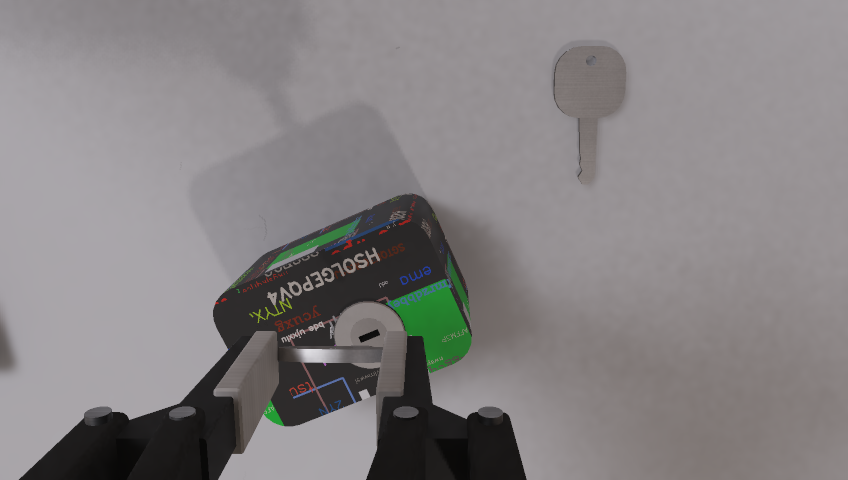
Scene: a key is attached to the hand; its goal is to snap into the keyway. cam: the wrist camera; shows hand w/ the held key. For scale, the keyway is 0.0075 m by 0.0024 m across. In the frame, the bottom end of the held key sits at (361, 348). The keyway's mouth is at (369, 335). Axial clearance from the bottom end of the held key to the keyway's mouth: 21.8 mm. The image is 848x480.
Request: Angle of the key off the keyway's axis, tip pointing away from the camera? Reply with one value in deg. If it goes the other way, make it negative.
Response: 19
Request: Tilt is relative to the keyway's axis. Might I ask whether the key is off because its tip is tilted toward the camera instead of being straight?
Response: No
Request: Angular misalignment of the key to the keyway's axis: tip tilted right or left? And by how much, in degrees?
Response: right, 9°
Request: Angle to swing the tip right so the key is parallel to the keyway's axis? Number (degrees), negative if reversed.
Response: -9
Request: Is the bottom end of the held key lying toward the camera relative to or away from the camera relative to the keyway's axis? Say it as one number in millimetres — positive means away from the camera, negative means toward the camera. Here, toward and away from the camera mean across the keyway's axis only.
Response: -4
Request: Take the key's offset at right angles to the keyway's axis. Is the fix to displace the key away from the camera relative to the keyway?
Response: Yes
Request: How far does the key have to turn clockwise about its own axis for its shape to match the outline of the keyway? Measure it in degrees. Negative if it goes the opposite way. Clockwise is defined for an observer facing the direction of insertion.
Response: -23
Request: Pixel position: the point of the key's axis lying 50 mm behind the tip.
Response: (326, 355)
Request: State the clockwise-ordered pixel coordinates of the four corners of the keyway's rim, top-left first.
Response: (358, 336), (377, 329), (380, 334), (361, 342)
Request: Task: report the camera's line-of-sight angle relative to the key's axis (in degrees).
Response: 10°
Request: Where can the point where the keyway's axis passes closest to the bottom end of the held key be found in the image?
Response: (361, 361)
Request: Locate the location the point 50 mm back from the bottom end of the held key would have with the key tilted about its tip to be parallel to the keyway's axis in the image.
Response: (336, 428)
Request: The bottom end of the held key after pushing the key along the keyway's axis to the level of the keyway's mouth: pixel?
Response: (369, 324)
